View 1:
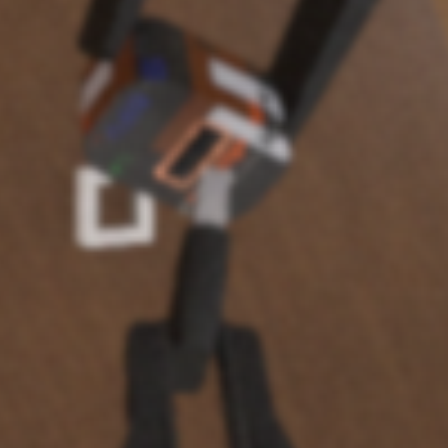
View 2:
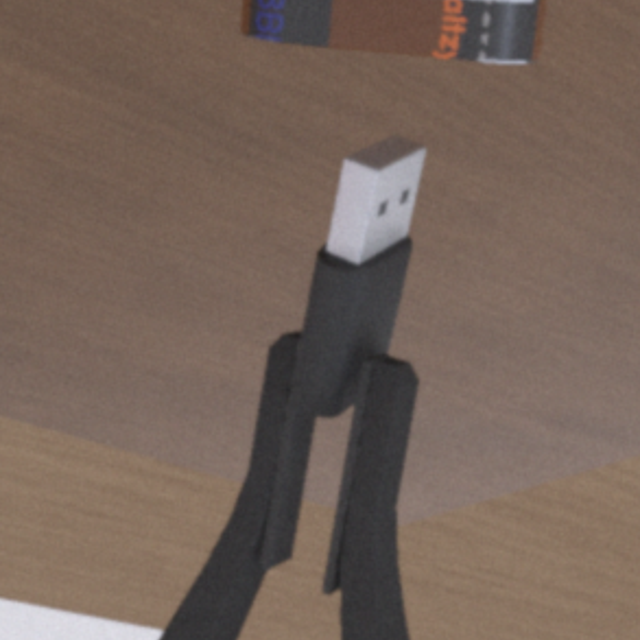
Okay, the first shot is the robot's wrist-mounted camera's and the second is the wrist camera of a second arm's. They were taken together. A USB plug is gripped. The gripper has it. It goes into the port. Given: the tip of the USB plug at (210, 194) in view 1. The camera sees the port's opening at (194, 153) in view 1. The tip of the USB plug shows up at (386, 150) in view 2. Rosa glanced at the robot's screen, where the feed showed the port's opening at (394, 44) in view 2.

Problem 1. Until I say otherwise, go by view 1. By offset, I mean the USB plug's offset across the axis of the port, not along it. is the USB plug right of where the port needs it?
yes
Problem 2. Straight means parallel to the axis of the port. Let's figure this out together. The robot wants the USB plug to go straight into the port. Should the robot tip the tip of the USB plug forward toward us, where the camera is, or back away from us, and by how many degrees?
Back away from us, 4 degrees.
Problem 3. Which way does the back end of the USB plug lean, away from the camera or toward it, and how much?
Away from the camera, 4 degrees.
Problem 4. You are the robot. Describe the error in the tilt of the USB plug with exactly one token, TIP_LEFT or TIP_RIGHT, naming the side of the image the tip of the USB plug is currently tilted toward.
TIP_RIGHT
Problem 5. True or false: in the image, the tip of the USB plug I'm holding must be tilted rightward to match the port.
False
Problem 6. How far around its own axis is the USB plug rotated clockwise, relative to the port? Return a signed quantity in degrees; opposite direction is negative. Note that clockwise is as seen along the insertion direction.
-27
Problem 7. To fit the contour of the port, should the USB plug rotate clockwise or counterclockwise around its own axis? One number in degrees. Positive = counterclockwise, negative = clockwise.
-27
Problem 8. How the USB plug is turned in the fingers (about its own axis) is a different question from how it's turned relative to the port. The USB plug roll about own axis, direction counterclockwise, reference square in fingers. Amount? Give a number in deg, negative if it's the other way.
1
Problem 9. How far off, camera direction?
1.6 mm too close to the camera.
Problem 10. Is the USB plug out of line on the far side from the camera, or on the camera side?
On the camera side, 1.6 mm.
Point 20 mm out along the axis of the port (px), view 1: (205, 239)
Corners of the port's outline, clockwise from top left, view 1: (203, 122), (228, 134), (184, 184), (160, 173)
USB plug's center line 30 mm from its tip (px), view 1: (188, 352)
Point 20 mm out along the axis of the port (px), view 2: (377, 214)
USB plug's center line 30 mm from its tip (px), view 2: (339, 373)
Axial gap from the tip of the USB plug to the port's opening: 11.9 mm
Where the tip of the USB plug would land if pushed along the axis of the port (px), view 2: (397, 46)
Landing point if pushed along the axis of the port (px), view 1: (203, 145)
